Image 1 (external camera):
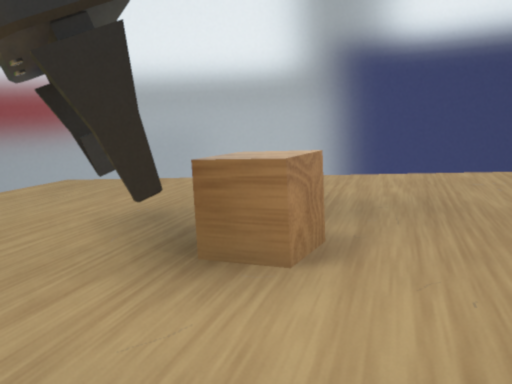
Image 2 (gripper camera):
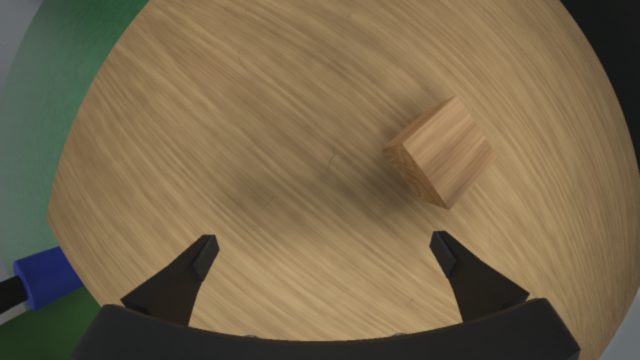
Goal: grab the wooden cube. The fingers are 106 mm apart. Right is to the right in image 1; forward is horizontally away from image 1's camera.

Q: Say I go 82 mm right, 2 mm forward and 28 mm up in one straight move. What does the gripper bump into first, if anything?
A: The wooden cube
